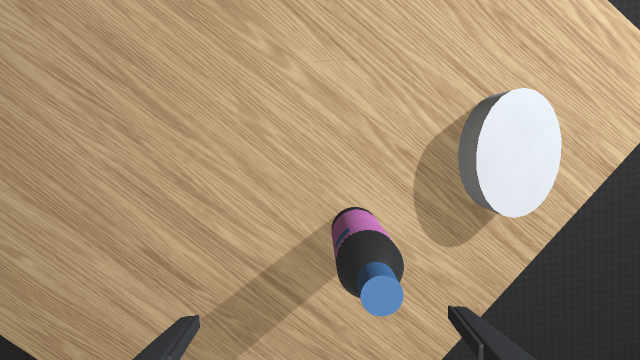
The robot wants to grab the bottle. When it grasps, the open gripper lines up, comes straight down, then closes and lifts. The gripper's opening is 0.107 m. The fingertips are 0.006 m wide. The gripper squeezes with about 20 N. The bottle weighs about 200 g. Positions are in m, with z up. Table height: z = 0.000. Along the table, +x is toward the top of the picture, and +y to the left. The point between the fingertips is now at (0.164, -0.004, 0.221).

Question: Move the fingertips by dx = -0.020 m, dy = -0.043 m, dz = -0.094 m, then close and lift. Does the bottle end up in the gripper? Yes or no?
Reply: Yes

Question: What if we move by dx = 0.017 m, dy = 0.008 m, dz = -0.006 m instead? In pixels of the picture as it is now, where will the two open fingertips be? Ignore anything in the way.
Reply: (184, 277) and (425, 268)

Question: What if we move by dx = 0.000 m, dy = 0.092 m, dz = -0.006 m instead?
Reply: (0, 313) and (238, 304)

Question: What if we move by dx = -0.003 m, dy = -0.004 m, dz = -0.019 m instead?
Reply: (223, 304) and (440, 297)
